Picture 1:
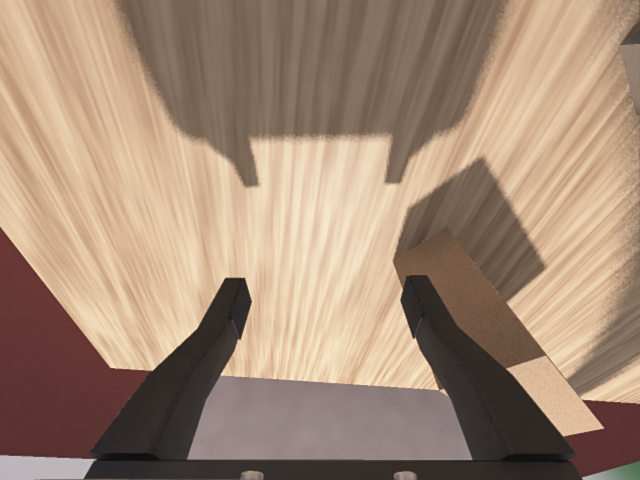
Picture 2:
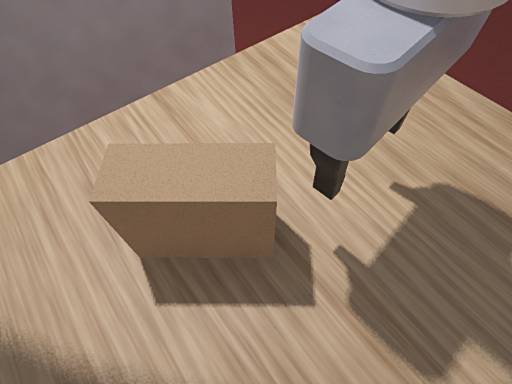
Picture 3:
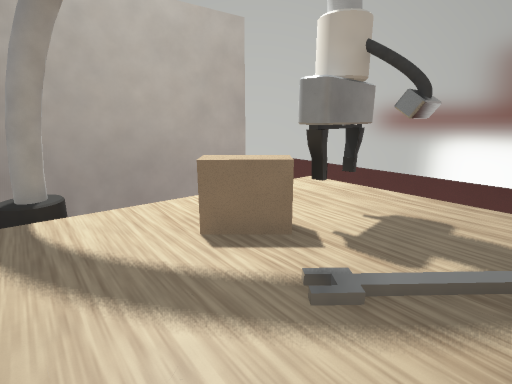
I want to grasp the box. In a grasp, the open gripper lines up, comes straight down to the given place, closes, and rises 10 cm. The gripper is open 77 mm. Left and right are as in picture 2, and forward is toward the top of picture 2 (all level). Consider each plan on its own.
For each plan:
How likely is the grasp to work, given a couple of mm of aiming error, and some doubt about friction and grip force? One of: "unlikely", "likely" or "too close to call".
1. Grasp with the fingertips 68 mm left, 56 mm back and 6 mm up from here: unlikely
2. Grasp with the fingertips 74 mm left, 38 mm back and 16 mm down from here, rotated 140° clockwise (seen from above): likely
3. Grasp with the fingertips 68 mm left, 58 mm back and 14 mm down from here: unlikely
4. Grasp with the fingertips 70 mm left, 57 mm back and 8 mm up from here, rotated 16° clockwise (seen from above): unlikely
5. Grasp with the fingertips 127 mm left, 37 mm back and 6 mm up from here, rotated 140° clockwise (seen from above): likely
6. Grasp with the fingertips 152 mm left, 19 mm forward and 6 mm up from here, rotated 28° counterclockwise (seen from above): unlikely
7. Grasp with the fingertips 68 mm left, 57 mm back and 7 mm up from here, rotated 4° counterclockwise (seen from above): unlikely
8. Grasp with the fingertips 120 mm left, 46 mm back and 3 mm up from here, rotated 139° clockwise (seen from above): likely
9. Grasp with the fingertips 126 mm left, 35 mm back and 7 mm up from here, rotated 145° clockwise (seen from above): likely
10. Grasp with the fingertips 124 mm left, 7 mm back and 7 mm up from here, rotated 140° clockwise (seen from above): unlikely
